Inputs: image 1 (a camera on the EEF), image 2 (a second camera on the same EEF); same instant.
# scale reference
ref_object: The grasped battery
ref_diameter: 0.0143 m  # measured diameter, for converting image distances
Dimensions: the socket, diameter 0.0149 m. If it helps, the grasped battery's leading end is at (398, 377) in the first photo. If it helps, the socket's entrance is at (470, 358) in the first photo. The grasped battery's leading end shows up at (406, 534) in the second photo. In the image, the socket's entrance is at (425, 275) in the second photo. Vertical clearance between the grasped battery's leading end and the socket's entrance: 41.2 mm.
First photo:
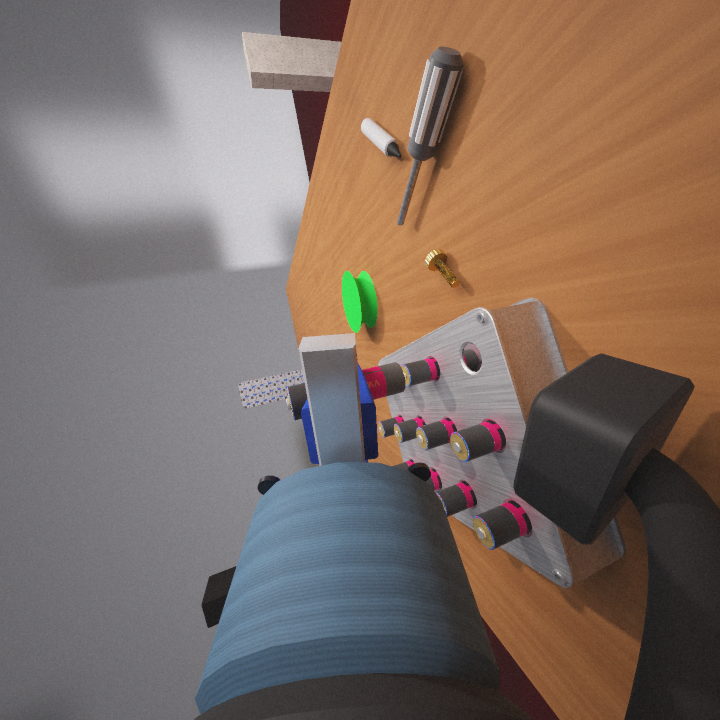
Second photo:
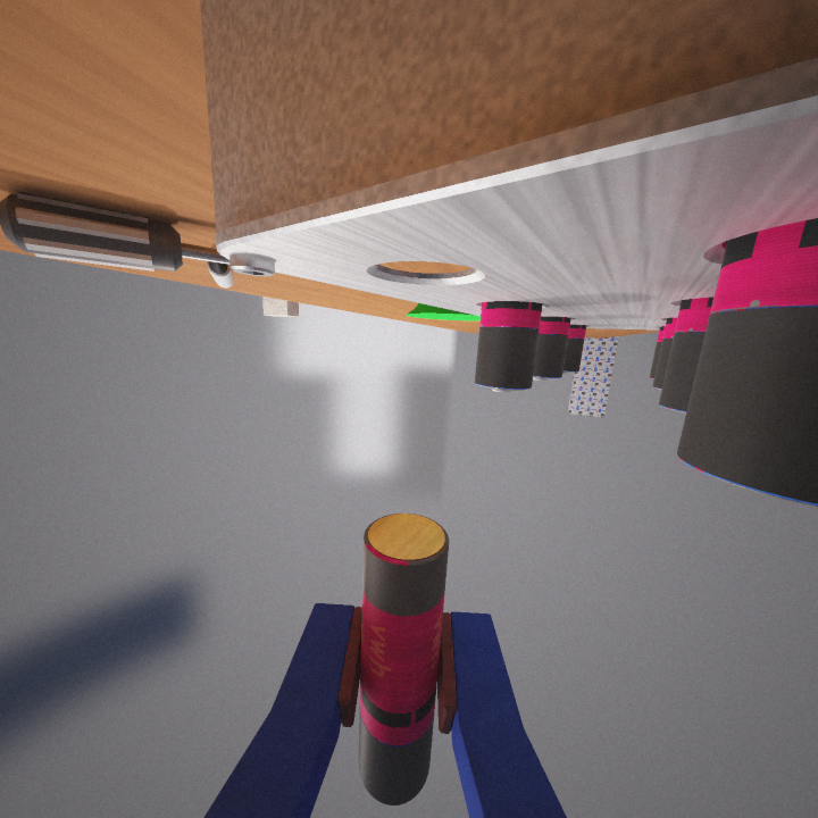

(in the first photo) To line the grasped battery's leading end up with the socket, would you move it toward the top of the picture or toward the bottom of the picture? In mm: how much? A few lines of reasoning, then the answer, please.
Tip at (398, 377), socket at (470, 358)
Gap along the axis ≈ 41.2 mm
Pushed straight in, it lands at (473, 358)
Its miss has a component of 1.1 px toward the bottom of the picture
Scale that way ≈ 1.99 px/mm
Offset = 1.1 / 1.99 = 0.6 mm
So: 0.6 mm up
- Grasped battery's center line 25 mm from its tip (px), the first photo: (347, 389)
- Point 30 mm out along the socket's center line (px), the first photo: (418, 371)
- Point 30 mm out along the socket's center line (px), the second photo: (414, 466)
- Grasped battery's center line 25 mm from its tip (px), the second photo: (400, 655)
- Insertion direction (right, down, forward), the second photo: [0.05, -0.98, -0.21]
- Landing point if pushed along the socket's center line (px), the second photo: (420, 272)
